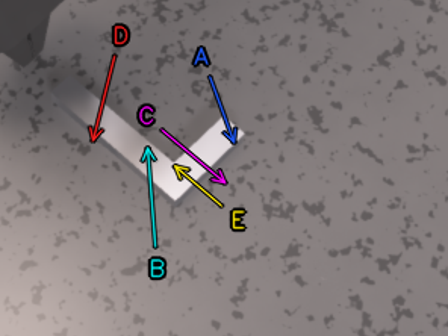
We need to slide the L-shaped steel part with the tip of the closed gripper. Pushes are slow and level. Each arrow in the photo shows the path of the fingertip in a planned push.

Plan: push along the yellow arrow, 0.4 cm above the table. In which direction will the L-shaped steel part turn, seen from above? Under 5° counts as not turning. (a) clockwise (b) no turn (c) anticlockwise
b
